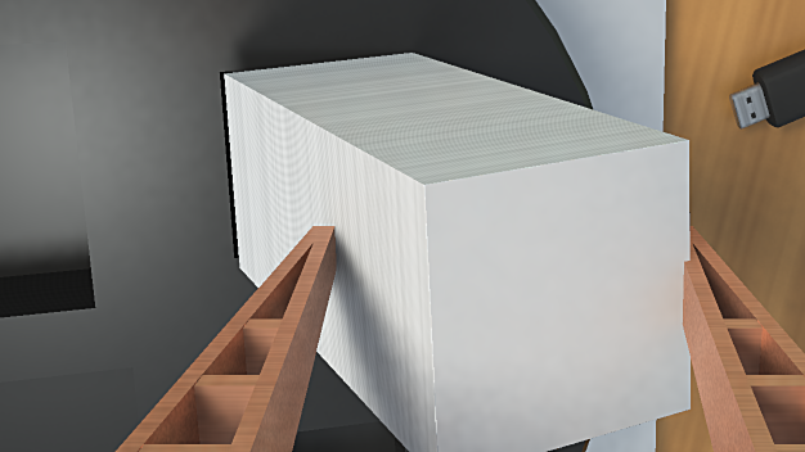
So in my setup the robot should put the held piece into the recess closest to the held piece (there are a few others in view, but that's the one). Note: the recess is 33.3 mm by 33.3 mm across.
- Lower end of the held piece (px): [327, 157]
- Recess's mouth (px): [326, 159]
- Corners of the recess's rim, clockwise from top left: [219, 71], [418, 59], [424, 239], [234, 258]
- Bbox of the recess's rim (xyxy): [219, 59, 424, 258]
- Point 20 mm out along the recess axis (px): [335, 198]
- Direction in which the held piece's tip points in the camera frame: [-0.46, -0.15, 0.88]
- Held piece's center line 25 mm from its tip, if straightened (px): [340, 210]
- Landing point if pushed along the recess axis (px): [325, 147]
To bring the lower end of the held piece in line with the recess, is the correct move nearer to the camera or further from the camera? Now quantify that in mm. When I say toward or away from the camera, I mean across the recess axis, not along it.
Further, 2 mm
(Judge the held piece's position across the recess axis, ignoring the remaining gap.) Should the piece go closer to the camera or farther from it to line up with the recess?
Farther
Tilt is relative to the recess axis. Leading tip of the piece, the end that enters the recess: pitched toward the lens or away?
Away
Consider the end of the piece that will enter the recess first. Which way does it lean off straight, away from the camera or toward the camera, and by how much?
Away from the camera, 2°
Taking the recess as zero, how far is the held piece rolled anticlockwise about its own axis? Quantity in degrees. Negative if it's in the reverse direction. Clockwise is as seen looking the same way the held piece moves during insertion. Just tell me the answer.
0
